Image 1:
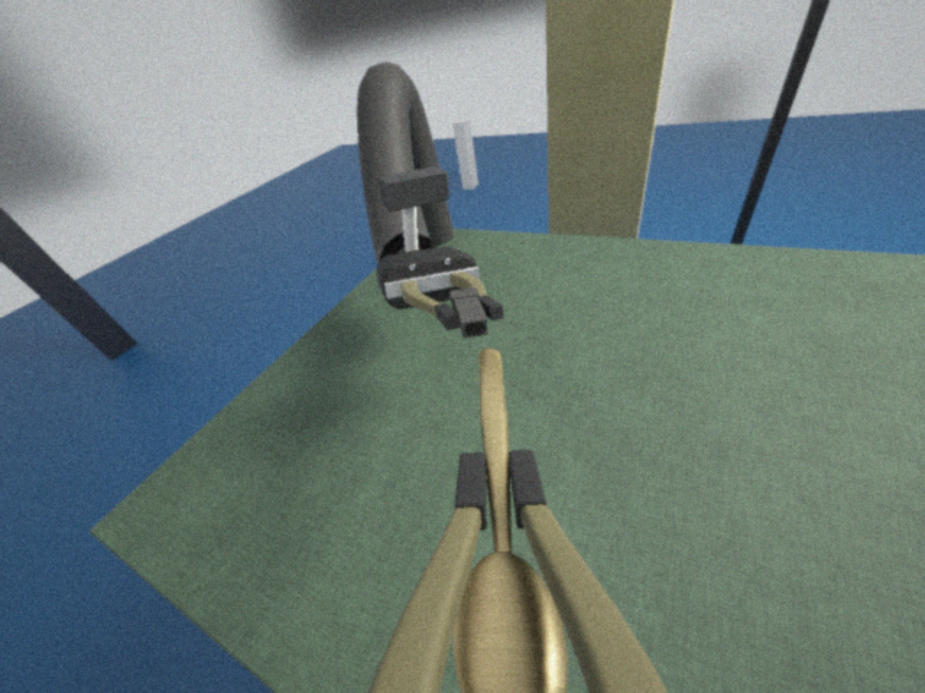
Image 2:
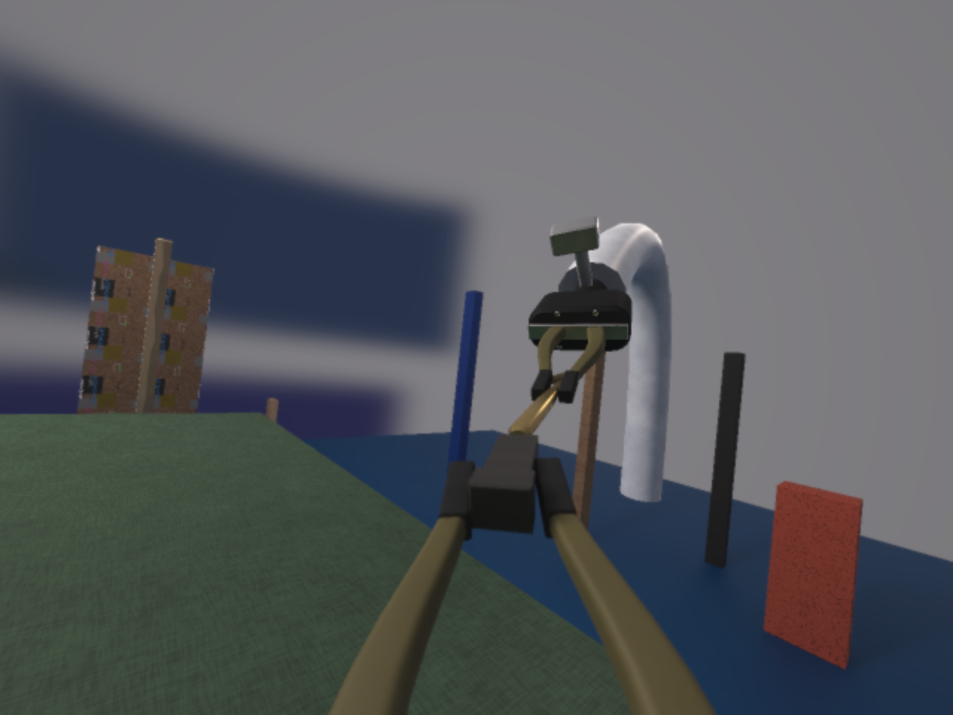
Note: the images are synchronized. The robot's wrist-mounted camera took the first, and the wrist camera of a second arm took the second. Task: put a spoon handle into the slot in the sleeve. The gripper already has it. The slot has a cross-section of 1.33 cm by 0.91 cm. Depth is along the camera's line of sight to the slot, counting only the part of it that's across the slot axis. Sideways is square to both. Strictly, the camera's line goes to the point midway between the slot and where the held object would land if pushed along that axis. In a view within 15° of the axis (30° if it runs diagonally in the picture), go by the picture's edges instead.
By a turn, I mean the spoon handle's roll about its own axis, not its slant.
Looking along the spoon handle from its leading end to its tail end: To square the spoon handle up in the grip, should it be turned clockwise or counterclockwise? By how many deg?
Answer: 8.9 degrees clockwise
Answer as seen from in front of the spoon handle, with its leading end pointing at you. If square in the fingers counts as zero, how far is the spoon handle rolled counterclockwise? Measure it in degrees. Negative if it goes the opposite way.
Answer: 8.9
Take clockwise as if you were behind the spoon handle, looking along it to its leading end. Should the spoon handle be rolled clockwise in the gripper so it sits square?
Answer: No
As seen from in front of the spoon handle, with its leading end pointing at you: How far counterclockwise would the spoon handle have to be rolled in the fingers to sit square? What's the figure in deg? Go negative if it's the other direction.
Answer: -8.9
